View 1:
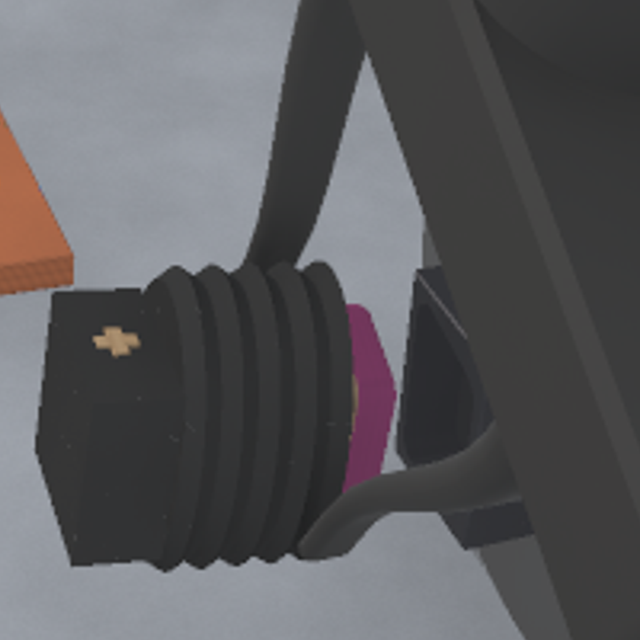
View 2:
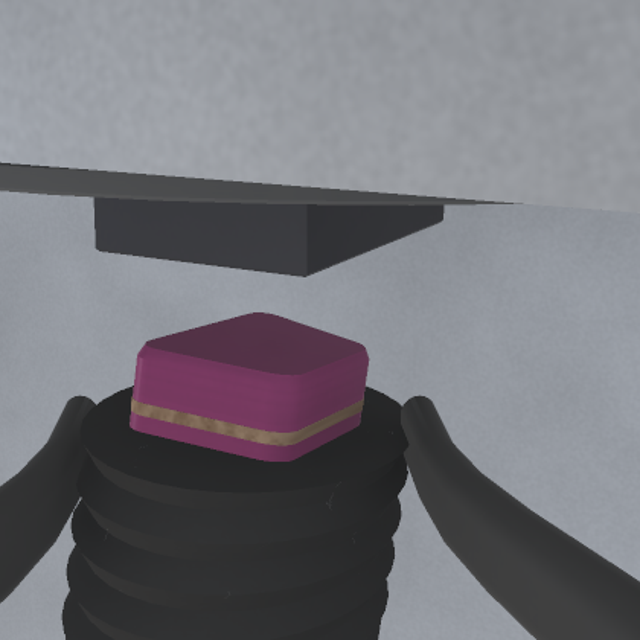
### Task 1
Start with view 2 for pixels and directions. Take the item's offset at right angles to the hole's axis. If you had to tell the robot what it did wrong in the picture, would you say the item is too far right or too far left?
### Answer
I'd say it's too far left.
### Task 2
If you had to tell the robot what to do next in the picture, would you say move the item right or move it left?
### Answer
I'd say move it right.
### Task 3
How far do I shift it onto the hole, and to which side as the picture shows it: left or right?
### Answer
2 mm to the right
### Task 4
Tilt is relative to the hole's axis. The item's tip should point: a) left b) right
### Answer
a
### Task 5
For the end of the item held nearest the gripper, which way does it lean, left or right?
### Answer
left
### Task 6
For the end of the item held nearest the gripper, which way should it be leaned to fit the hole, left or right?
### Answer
right
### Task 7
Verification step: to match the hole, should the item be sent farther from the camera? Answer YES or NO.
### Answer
YES
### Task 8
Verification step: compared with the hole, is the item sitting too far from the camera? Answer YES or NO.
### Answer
NO
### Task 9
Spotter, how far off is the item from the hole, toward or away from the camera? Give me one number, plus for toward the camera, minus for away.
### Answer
+3 mm
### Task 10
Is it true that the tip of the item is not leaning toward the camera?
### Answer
Yes
